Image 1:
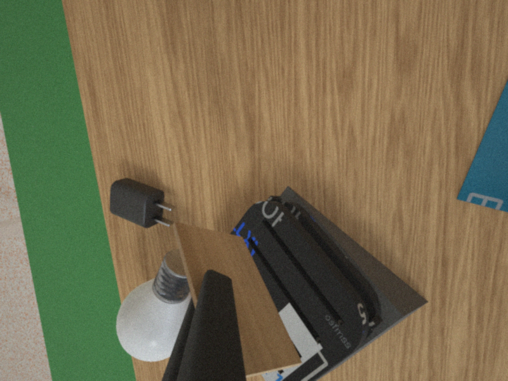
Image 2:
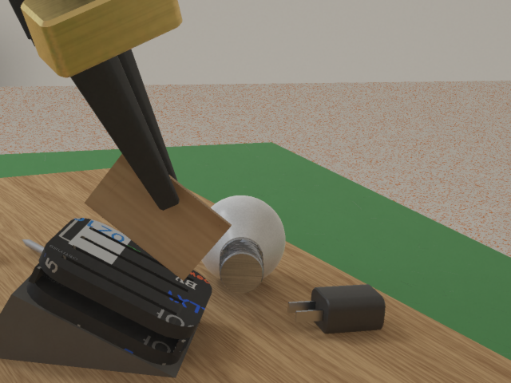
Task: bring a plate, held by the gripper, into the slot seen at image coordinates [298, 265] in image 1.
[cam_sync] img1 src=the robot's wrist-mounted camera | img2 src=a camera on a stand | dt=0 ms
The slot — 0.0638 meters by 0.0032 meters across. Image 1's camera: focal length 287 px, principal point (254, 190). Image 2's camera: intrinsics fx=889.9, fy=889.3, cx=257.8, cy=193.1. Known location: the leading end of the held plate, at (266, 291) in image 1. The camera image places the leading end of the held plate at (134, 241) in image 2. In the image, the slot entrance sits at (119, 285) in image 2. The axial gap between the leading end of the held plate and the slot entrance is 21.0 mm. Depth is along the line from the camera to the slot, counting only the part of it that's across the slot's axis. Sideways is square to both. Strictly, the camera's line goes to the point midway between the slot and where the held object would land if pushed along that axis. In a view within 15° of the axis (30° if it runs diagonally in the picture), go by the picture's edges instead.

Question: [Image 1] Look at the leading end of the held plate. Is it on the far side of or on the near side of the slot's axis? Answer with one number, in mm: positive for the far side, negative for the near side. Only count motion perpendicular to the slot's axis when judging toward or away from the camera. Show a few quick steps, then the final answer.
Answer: Image 1: leading end at (266, 291), slot at (298, 265)
Image 2: leading end at (134, 241), slot at (119, 285)
Let g be the gap along the axis, d the offset away from image 1's camera, and s the offset downward in image 1
s ≈ 6.5 mm
In image 1 it looks 17.0 mm out along the axis: 0.57 g + 0.82 d - 0.03 s = 17.0
In image 2 it looks 22.7 mm out along the axis: 0.9 g + 0.39 d + 0.19 s = 22.7
Solving: g = 21.1 mm, d = 6.3 mm
So: 6.3

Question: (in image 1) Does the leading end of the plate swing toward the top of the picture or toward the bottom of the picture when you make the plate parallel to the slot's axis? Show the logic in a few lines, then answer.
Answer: Leading end at (266, 291)
30 mm back along its center line: (214, 288)
If it were straight, that would be at (215, 309)
The difference has a component of 20.3 px toward the top of the picture
At about 2.8 px/mm, that's 20.3 / 2.8 = 7.3 mm
Its back end leans asin(7.3 / 30) = 14° that way, so its leading end points toward the bottom of the picture
So: Up
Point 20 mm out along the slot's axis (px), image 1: (273, 273)
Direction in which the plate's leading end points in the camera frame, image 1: [0.69, 0.27, 0.67]
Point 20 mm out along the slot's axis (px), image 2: (136, 251)
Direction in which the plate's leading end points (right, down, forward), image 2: [-0.61, 0.69, 0.39]
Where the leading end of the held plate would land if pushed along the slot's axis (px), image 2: (117, 276)
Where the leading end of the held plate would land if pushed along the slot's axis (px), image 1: (292, 281)

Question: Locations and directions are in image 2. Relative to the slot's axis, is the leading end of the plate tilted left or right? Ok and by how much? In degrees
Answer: Left, 12°

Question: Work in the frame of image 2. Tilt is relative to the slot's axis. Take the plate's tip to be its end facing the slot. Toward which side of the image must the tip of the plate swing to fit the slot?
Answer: Right
